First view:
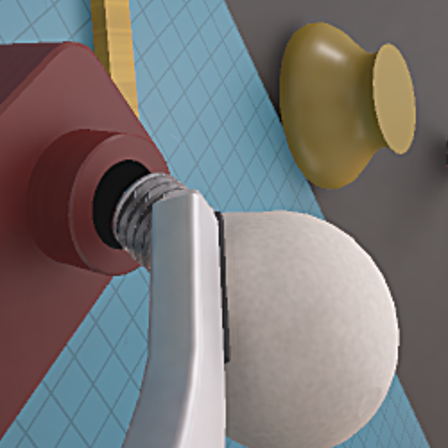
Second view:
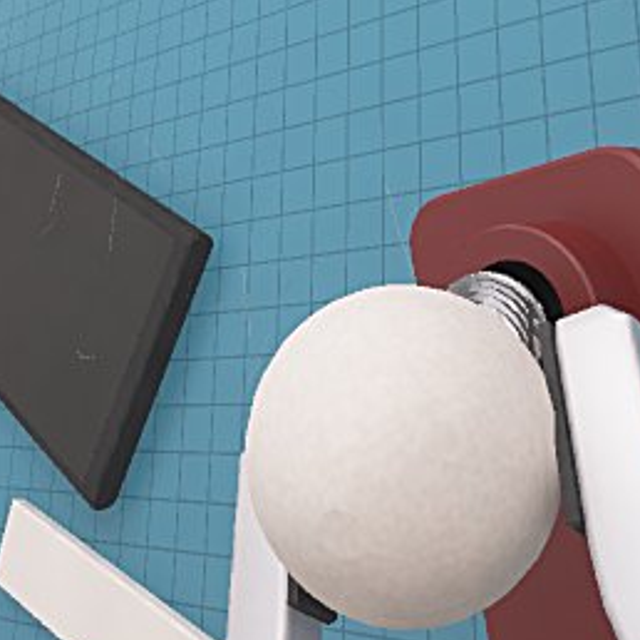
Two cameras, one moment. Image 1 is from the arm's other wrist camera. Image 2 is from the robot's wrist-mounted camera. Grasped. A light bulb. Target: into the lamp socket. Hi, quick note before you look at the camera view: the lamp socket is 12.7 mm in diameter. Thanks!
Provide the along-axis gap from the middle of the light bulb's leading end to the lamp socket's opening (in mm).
4.1

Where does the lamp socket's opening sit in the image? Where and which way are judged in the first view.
(126, 204)

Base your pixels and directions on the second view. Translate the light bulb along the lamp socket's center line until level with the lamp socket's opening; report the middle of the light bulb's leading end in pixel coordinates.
(514, 320)

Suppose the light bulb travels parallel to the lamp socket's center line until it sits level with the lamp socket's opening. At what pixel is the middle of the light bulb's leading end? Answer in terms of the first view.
(125, 205)

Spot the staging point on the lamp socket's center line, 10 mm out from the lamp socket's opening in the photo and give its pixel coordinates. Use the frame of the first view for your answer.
(176, 213)

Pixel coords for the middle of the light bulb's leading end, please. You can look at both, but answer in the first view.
(145, 209)

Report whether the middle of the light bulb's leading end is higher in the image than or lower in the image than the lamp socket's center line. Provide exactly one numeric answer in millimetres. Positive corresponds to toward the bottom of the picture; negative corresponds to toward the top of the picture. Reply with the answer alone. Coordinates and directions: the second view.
0.1

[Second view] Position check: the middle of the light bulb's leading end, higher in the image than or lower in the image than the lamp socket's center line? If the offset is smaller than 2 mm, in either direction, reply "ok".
ok

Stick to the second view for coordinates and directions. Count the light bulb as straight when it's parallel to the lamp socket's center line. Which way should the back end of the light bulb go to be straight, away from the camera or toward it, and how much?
Away from the camera, 13 degrees.

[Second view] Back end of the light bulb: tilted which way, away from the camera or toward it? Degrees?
Toward the camera, 13°

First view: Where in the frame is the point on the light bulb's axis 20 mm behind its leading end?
(240, 290)

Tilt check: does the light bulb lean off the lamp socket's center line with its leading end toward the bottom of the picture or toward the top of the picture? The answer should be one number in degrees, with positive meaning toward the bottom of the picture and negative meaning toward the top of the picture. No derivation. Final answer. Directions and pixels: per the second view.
-18

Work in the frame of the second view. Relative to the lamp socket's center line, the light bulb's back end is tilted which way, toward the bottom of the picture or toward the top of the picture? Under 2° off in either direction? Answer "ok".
down

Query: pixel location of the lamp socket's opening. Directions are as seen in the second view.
(512, 319)

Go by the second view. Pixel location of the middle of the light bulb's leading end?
(493, 324)

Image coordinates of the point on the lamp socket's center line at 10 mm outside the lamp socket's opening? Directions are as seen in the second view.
(460, 329)

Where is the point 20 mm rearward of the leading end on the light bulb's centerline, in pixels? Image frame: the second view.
(432, 409)

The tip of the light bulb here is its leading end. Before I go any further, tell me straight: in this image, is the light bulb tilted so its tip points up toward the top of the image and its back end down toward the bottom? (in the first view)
Yes

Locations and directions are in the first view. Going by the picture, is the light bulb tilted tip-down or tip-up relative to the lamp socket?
tip-up
